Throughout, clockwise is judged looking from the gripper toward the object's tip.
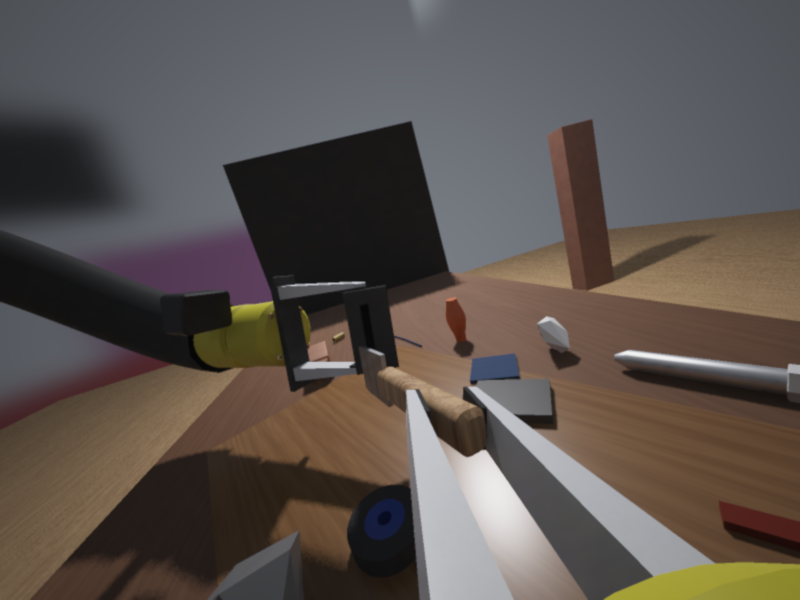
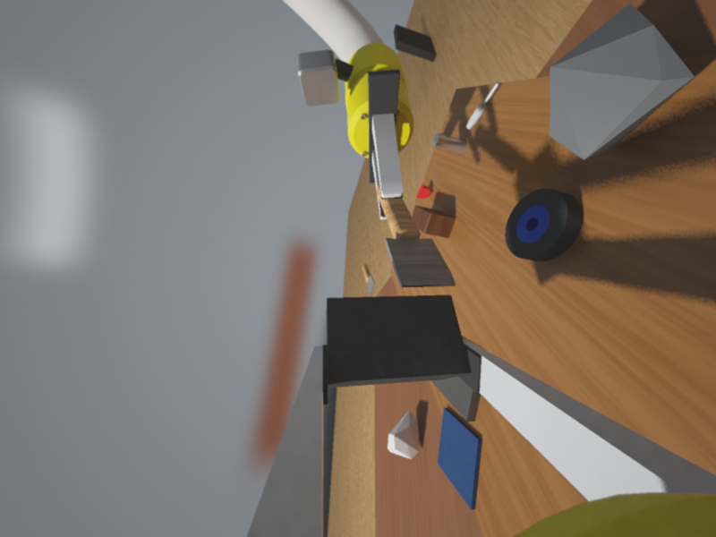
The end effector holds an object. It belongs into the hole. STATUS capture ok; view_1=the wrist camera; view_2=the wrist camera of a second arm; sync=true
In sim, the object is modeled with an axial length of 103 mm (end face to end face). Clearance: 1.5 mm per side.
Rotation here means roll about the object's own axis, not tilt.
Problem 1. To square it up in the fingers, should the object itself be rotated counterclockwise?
No
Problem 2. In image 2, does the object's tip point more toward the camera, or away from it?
Toward
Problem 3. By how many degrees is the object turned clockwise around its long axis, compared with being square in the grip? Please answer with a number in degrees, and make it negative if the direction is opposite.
-10
